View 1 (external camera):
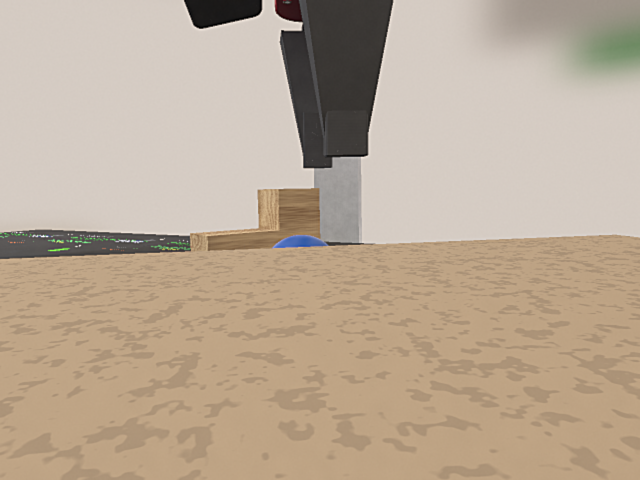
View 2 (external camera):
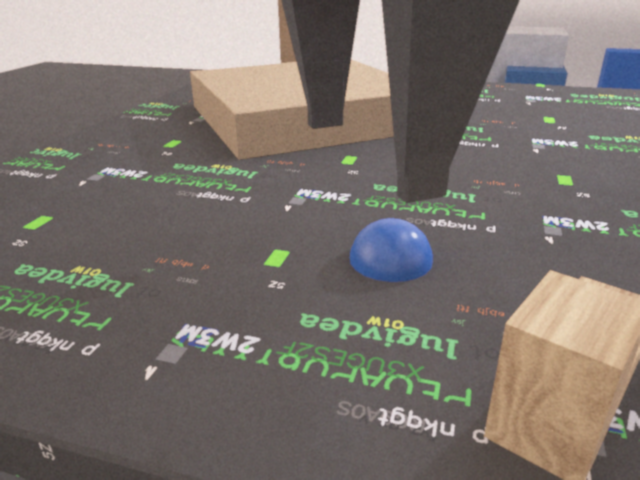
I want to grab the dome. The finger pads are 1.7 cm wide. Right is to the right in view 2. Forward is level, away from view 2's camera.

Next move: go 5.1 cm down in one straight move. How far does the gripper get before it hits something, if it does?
All the way
